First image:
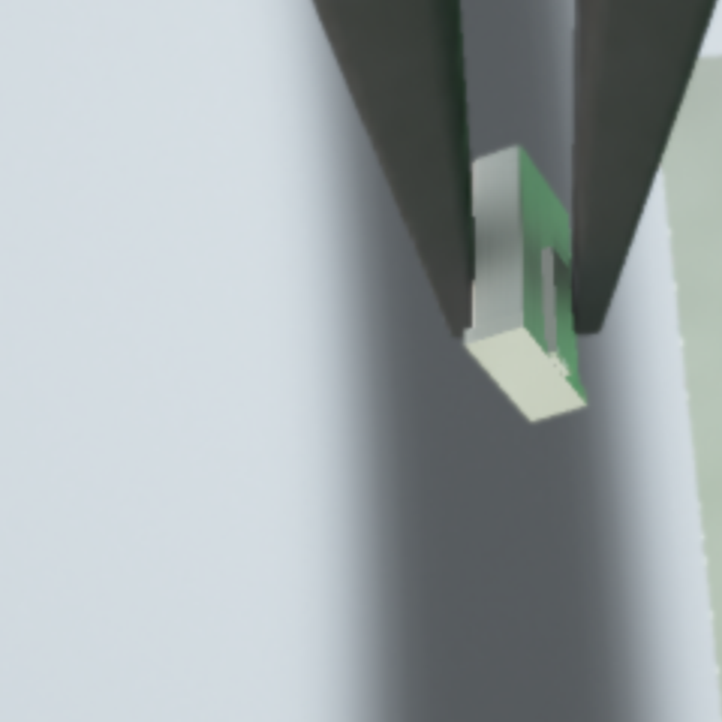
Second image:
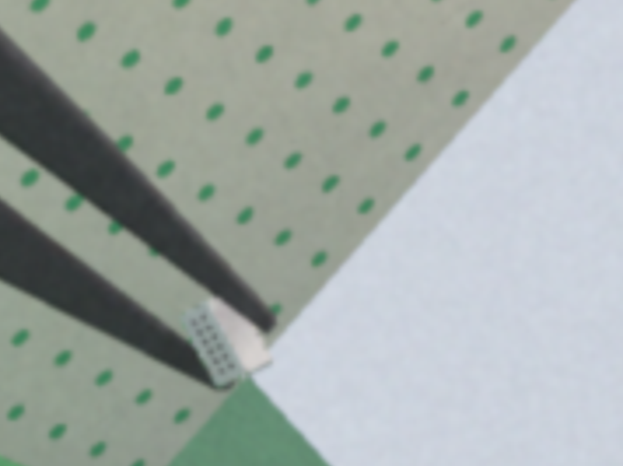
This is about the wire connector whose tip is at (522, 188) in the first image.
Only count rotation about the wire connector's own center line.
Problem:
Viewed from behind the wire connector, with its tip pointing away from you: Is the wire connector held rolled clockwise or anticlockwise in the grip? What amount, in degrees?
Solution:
Anticlockwise, 25°
